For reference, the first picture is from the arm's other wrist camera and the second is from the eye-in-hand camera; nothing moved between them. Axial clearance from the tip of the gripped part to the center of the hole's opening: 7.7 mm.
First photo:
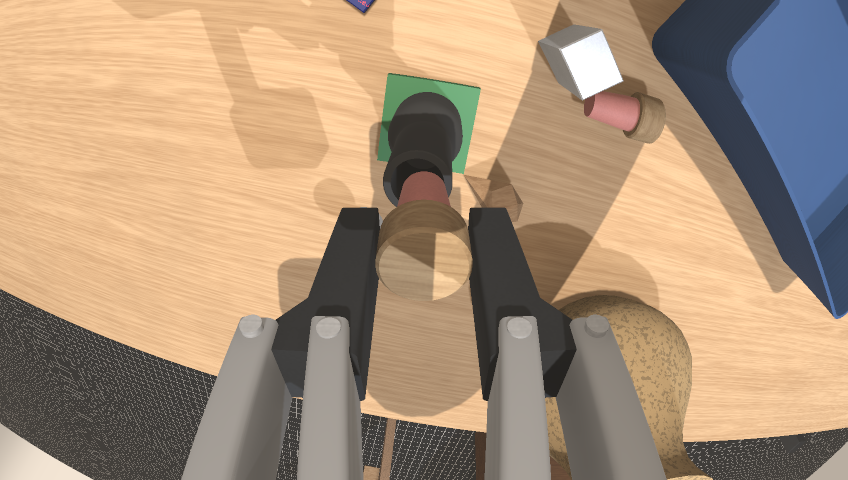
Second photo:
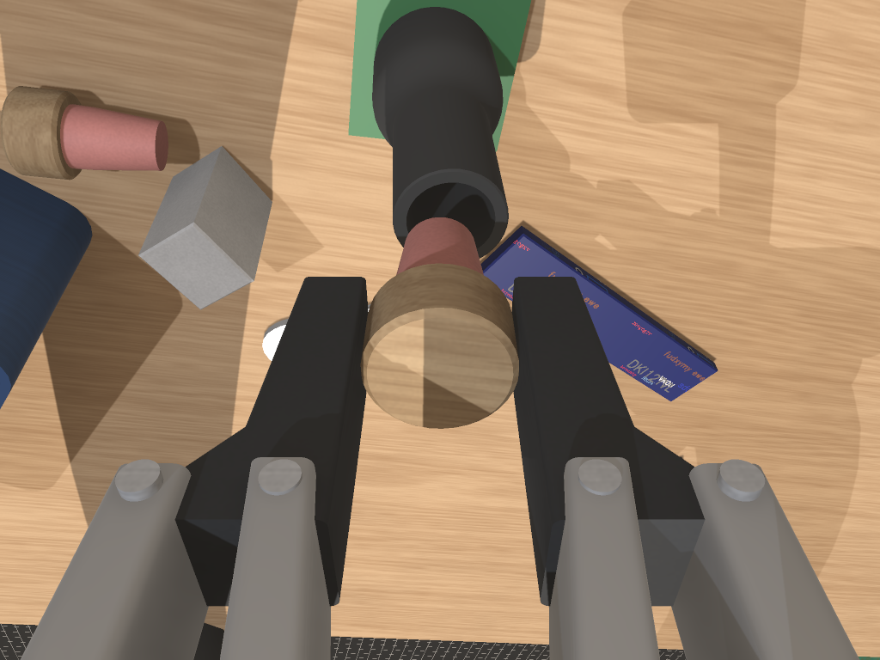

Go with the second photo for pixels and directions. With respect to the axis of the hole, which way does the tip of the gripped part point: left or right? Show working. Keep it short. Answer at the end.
Tip at [440, 249]
30 mm back along its center line: [440, 345]
If it were straight, that would be at [449, 360]
The difference has a component of 7.7 px left
At about 6.26 px/mm, that's 7.7 / 6.26 = 1.2 mm
Its back end leans asin(1.2 / 30) = 2° that way, so its tip points right
Final answer: right
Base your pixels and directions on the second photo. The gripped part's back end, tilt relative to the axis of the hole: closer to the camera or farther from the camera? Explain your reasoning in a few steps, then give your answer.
Tip at [440, 249]
30 mm back along its center line: [440, 345]
If it were straight, that would be at [449, 360]
The difference has a component of 14.9 px closer to the camera
At about 4.4 px/mm, that's 14.9 / 4.4 = 3.4 mm
Its back end leans asin(3.4 / 30) = 7° that way, so its tip points farther from the camera
Final answer: closer
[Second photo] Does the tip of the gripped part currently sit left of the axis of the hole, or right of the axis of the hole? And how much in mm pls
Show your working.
Tip at [440, 249], hole at [450, 221]
Gap along the axis ≈ 7.7 mm
Pushed straight in, it lands at [438, 226]
Its miss has a component of 13.2 px left
Scale that way ≈ 4.98 px/mm
Offset = 13.2 / 4.98 = 2.7 mm
Final answer: left, 2.7 mm
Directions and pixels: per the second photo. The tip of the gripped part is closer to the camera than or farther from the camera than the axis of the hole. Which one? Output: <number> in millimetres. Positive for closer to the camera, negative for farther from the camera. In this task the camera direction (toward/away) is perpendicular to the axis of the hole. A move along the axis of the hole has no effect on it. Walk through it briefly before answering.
The second photo: tip at [440, 249], hole at [450, 221]
The first photo: tip at [423, 190], hole at [417, 183]
Let g be the gap along the axis, d the offset away from the second photo's camera, and s the offset to the right in the second photo
s ≈ -2.7 mm
In the second photo it looks 5.0 mm out along the axis: 0.57 g + 0.82 d + 0.01 s = 5.0
In the first photo it looks 1.8 mm out along the axis: 0.4 g - 0.89 d + 0.22 s = 1.8
Solving: g = 7.7 mm, d = 0.8 mm
Final answer: -0.8
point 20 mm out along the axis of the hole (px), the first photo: [412, 211]
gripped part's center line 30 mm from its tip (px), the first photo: [423, 250]
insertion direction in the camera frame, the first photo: [0.05, -0.51, 0.86]
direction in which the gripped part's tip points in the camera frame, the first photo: [0.00, -0.60, 0.80]
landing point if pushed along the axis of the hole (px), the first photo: [425, 181]
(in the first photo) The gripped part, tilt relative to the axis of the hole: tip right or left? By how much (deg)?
left, 4 degrees
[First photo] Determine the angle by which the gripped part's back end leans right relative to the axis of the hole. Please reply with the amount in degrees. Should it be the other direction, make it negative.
4
